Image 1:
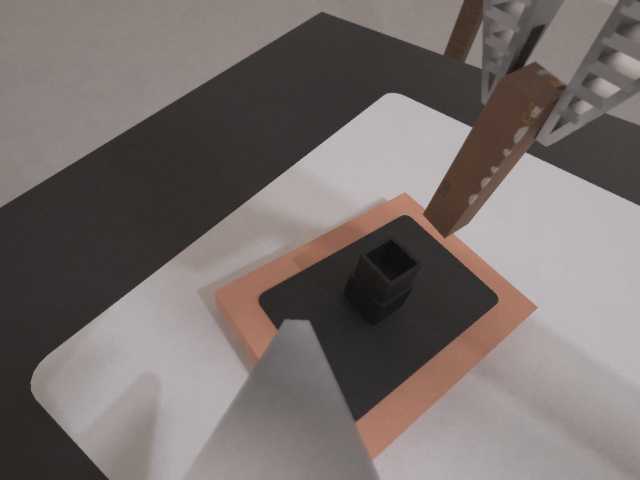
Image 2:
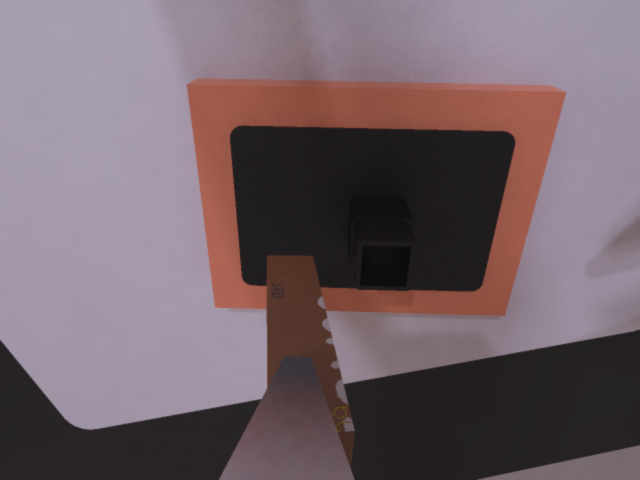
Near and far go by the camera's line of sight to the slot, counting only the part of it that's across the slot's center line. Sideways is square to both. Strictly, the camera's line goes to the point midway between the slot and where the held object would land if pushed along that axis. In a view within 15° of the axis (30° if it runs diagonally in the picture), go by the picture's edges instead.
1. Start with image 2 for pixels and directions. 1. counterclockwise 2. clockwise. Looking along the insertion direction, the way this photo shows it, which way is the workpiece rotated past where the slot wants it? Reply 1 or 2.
2
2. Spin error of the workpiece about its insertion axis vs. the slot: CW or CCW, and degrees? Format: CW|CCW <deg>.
CW 3
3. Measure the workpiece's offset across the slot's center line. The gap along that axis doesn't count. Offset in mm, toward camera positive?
2 mm
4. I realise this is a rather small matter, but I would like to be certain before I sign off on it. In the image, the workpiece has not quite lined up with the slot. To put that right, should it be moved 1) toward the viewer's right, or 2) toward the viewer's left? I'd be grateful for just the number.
1
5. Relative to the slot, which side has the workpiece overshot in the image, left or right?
Left
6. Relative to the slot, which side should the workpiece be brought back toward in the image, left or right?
Right
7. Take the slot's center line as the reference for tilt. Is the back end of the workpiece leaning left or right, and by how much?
Right, 8°
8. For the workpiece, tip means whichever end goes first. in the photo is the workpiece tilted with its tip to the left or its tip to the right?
left
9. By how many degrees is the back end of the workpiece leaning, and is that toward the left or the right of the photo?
8°, toward the right.
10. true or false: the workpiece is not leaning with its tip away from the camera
false
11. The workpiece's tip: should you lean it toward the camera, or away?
toward
